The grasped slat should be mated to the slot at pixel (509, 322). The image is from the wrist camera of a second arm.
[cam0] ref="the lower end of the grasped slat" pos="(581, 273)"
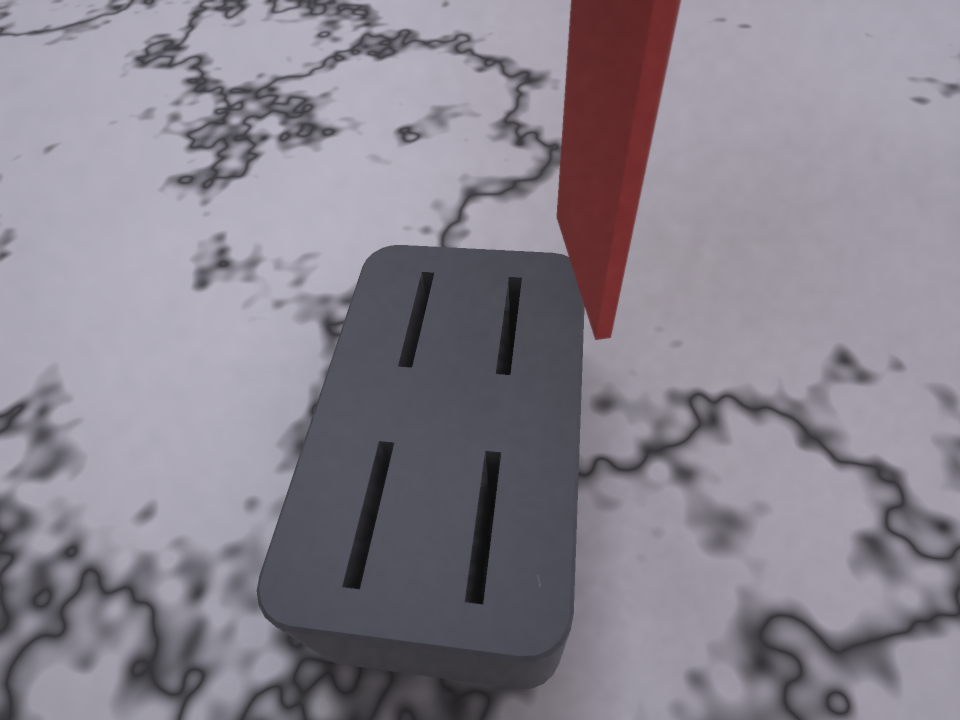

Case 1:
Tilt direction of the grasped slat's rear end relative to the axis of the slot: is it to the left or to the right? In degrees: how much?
0°

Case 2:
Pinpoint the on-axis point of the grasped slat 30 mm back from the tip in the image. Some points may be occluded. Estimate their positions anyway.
(607, 59)

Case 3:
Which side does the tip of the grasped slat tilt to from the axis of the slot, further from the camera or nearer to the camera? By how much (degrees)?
0°

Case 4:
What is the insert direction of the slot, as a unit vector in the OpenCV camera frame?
[0.05, 0.58, 0.81]

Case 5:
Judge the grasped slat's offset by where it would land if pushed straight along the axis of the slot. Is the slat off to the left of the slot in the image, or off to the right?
It's off to the right.

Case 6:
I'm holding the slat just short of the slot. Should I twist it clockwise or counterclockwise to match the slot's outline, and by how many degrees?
Clockwise, 15 degrees.

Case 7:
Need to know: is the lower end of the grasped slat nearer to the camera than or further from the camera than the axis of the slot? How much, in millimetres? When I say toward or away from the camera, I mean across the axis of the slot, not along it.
nearer, 14 mm

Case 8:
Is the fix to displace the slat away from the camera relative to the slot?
Yes

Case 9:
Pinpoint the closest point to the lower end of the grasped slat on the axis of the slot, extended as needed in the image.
(507, 205)

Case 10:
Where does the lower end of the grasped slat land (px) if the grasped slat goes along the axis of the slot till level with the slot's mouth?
(567, 386)
